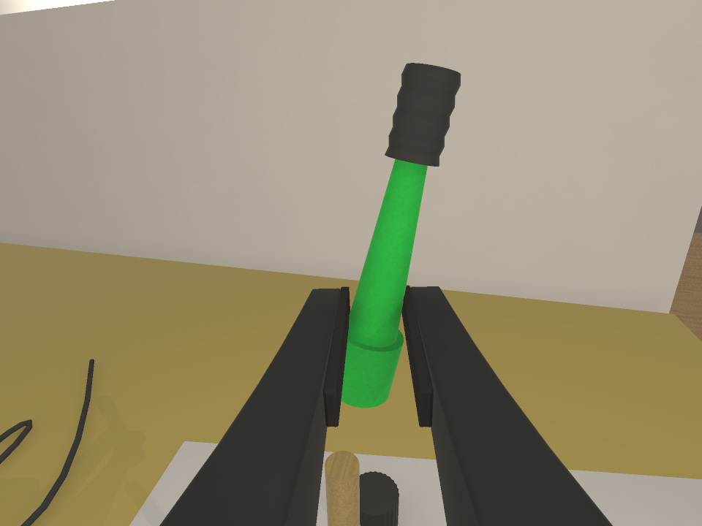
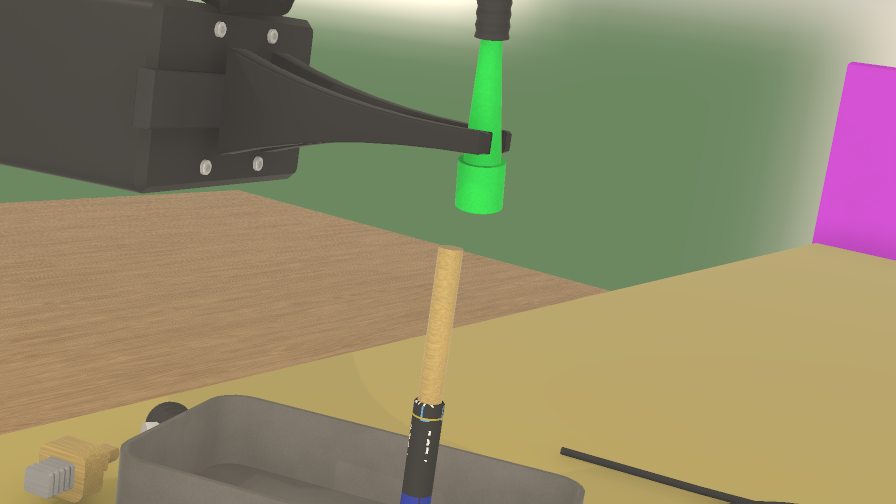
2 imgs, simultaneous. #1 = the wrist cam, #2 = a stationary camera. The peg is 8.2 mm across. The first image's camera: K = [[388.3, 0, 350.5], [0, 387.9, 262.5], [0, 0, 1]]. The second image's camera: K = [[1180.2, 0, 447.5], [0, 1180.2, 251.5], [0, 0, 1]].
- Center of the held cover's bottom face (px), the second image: (478, 206)
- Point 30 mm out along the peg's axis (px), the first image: (338, 356)
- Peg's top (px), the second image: (451, 247)

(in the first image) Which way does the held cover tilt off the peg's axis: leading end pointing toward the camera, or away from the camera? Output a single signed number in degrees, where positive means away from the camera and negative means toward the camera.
1

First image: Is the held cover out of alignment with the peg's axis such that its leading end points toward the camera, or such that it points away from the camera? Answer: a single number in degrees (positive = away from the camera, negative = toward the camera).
1
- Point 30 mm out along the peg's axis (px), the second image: (463, 157)

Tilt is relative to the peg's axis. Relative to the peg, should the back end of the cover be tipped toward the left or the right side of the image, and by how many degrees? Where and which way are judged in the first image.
Toward the left side, 11 degrees
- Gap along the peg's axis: 16 mm
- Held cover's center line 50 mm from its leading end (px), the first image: (406, 182)
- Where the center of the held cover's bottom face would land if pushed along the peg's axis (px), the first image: (359, 437)
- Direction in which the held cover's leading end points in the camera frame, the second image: [-0.06, 0.93, 0.37]
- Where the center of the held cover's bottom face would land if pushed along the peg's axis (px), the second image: (471, 254)

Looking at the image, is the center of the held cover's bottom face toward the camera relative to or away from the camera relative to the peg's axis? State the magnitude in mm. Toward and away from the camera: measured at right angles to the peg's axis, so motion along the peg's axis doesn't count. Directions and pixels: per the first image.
Away, 8 mm

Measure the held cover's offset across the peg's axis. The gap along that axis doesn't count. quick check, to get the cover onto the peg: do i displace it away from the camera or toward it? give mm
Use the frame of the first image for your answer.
toward the camera, 8 mm
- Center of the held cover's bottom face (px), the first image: (358, 386)
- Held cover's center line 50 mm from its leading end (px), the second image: (490, 51)
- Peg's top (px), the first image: (342, 464)

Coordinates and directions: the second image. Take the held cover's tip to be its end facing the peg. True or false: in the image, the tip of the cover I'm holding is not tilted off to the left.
True

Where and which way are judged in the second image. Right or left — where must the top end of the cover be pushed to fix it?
It must be pushed to the right.

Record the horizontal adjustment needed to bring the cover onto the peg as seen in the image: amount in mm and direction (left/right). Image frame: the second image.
7 mm left

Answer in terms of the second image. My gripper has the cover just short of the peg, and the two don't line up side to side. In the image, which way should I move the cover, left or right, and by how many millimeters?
Left, 7 mm
